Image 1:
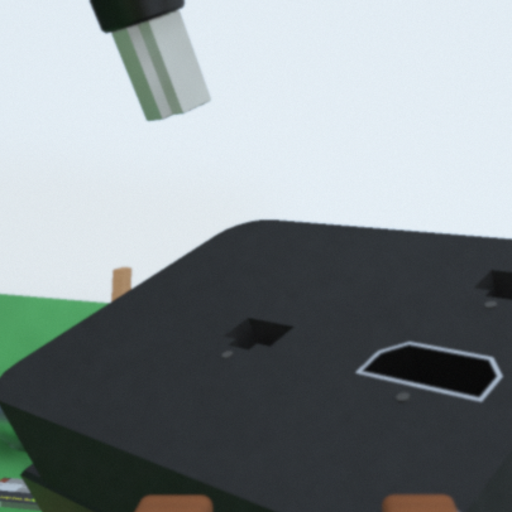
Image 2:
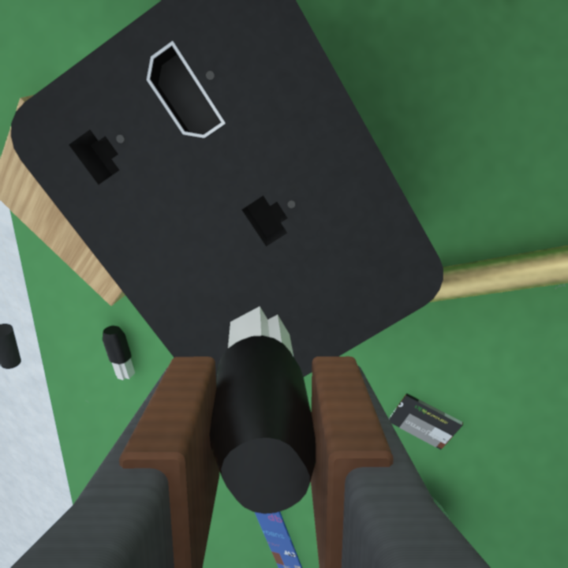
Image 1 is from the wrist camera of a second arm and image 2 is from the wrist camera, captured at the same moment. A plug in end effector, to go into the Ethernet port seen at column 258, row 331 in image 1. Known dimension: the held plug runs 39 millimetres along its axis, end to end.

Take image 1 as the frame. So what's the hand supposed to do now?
Swing the plug's back end 3° right and 3° toward the camera, pivoting on its leading end. Turn it 4° counterclockwise, as seen from its back end. Move the plug 1.3 mm right and 17.8 mm toward the camera. Then slide it straight in.
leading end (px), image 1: [178, 109]
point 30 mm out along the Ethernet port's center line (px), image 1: [208, 175]
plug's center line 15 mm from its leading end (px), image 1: [144, 20]
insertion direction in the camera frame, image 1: [0.22, 0.81, 0.54]
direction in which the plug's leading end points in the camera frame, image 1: [0.28, 0.82, 0.50]
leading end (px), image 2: [259, 336]
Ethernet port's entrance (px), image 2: [264, 221]
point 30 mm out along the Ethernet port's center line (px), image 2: [262, 242]
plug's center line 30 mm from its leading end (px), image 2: [263, 429]
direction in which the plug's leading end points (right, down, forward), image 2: [-0.07, -0.33, 0.94]
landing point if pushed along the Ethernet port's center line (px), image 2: [262, 285]
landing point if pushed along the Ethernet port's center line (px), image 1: [239, 295]

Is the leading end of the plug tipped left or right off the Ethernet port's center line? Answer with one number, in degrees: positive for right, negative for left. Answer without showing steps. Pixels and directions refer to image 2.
-3

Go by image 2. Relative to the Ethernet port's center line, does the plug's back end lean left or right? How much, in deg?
right, 3°
